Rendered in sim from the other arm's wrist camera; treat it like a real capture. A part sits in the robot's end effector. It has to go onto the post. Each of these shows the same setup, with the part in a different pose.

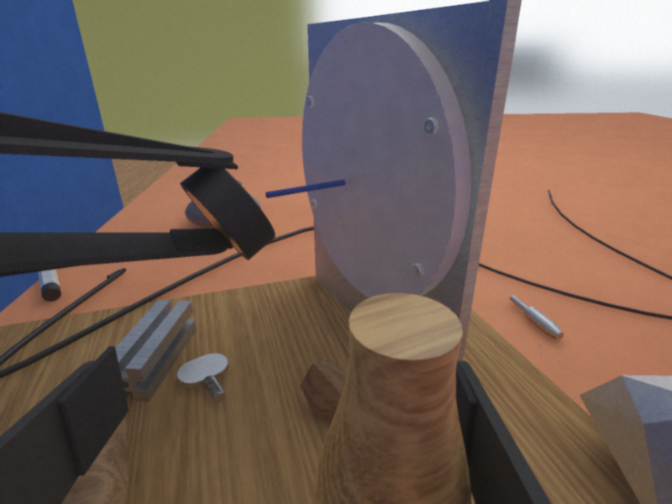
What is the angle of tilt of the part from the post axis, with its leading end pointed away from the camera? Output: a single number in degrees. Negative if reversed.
-5
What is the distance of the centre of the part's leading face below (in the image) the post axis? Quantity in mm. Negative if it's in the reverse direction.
0.4
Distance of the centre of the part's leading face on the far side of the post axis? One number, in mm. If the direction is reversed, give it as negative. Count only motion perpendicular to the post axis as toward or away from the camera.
1.0

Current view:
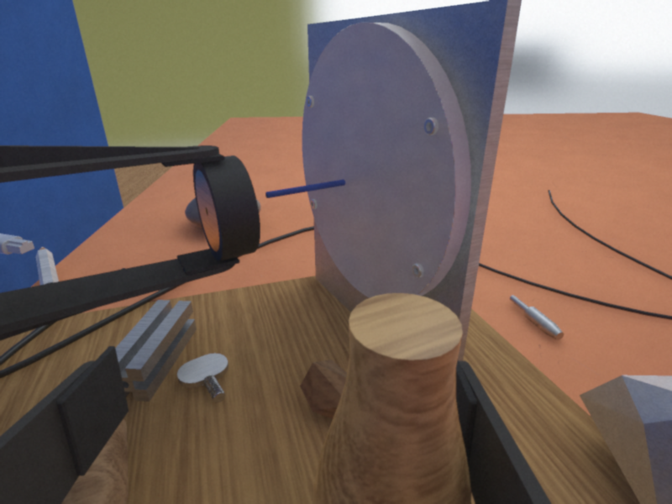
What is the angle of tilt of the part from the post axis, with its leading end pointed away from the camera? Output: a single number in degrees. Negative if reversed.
0
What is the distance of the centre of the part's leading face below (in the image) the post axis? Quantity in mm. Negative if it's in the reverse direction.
2.8
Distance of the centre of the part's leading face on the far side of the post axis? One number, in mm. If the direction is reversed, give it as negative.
0.5

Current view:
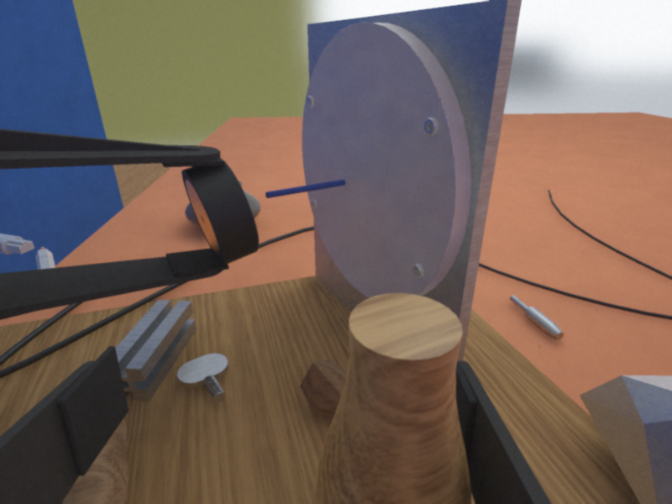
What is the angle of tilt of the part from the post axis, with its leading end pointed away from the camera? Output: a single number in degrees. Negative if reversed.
-2
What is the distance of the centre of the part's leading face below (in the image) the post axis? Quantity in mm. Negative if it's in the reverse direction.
2.8
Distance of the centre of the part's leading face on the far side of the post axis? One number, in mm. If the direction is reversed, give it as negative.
0.5

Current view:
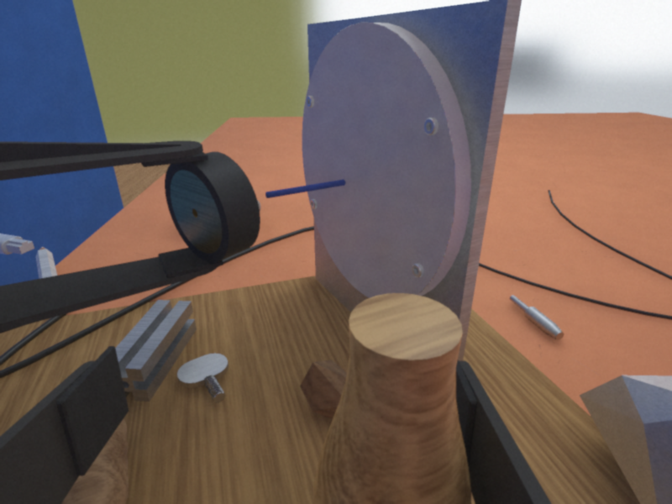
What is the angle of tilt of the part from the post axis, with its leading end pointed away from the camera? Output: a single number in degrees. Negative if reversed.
19
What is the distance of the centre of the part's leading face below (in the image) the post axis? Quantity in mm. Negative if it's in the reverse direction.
0.2
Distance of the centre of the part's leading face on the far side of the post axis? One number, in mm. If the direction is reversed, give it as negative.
-1.9

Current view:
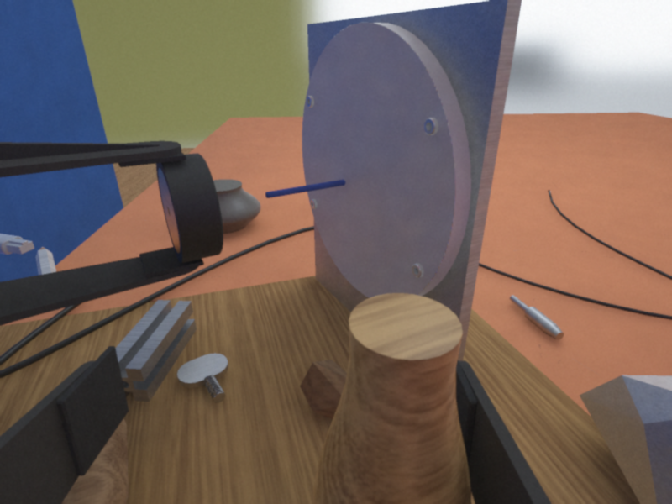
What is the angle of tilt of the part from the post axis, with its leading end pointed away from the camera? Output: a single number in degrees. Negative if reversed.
0
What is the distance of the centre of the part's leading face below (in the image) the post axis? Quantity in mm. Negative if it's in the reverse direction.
0.1
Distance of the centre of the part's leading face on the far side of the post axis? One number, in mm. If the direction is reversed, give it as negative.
0.1
